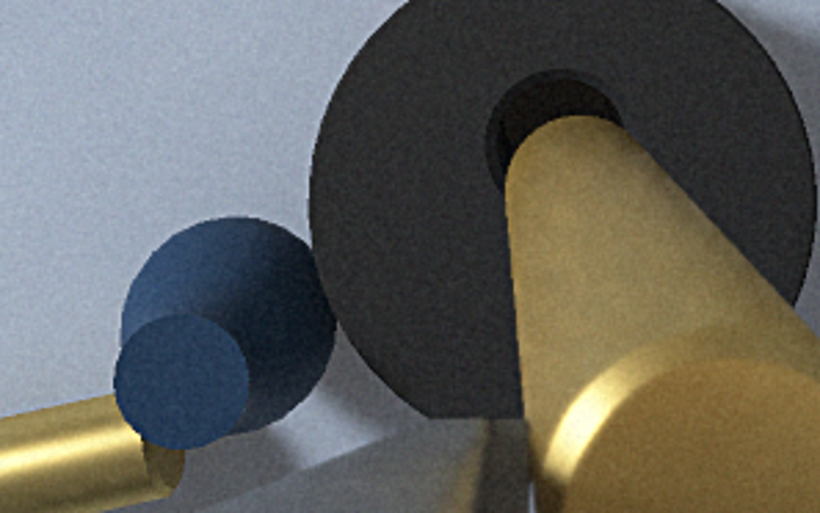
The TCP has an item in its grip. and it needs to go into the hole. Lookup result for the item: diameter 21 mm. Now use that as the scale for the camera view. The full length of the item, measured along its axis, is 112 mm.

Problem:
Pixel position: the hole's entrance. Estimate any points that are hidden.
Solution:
(561, 145)

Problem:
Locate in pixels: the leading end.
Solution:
(579, 188)

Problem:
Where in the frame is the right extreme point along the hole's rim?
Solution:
(627, 145)

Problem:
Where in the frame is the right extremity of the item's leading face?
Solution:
(643, 188)

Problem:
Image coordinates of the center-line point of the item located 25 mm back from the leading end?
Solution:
(594, 222)

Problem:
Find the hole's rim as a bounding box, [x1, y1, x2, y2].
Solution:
[495, 79, 627, 211]

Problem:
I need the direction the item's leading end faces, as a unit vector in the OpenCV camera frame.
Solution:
[-0.04, 0.02, 1.00]

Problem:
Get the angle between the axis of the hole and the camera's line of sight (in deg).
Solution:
8

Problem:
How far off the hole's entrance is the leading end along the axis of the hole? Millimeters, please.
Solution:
Can't tell exactly when looking along the axis: about 26 to 49 mm. A look from the side would help.

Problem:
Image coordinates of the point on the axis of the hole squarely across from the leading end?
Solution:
(565, 180)

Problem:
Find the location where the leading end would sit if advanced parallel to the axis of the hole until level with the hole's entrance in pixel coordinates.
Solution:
(573, 152)

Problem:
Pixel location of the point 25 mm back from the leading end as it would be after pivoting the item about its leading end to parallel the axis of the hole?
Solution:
(585, 225)

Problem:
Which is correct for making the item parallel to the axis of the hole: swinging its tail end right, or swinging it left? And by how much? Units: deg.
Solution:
3 degrees left

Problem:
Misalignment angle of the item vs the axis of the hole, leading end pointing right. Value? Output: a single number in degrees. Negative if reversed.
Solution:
-3

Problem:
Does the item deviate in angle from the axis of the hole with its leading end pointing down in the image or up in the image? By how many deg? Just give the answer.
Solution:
1 degree down

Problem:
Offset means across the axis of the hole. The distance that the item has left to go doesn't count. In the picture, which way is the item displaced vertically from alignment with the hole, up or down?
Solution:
Down

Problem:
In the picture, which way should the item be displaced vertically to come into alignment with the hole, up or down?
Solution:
Up
